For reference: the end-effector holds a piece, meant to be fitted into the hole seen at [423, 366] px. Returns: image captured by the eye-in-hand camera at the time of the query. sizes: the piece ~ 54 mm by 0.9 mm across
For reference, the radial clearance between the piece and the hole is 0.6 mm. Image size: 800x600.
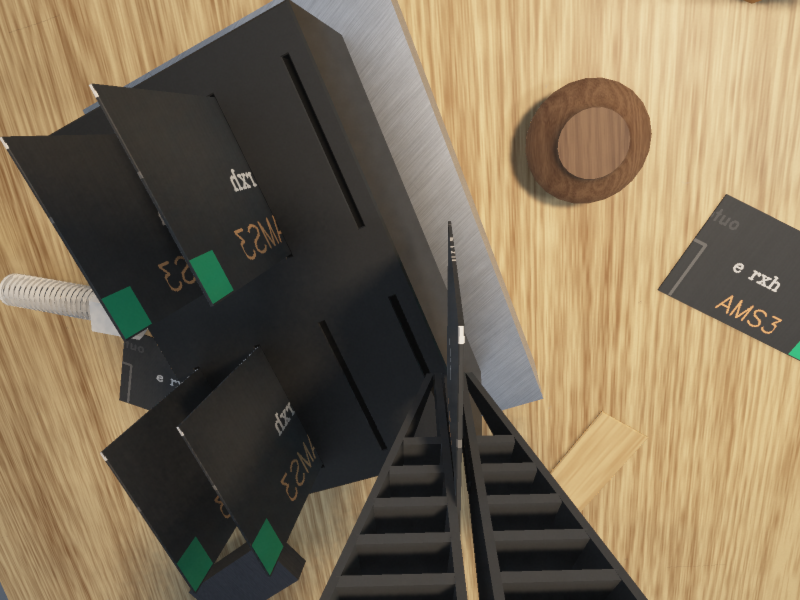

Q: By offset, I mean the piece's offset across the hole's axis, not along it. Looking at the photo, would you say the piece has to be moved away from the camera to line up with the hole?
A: Yes
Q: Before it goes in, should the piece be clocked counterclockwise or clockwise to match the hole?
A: counterclockwise
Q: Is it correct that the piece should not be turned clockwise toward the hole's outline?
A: Yes
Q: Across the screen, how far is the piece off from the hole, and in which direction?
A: 4.2 mm to the right
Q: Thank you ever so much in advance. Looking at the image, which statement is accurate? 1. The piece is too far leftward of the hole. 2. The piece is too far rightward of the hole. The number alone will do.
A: 2
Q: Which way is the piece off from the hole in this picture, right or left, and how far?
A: Right, 4.2 mm
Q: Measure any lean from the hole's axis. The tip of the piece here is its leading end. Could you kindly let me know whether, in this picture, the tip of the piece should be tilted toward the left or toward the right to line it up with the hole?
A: The tip should be tilted toward the right.
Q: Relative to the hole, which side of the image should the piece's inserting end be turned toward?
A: Right
